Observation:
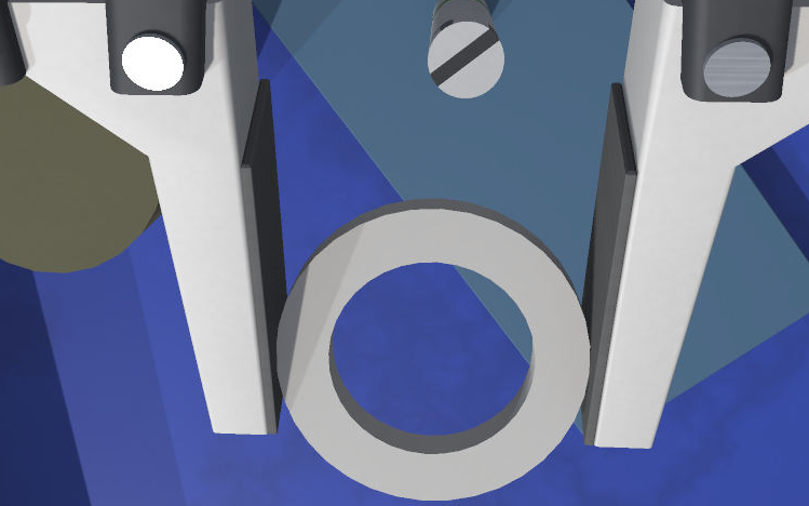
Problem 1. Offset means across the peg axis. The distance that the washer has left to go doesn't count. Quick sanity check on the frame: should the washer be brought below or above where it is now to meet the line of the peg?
Above
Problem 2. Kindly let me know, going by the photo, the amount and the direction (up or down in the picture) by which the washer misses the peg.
Down, 24.7 mm
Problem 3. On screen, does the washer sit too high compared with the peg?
No
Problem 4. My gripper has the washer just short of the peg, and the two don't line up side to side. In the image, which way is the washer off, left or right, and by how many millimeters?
Left, 2.9 mm
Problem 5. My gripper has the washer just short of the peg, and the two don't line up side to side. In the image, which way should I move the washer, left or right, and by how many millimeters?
Right, 2.9 mm
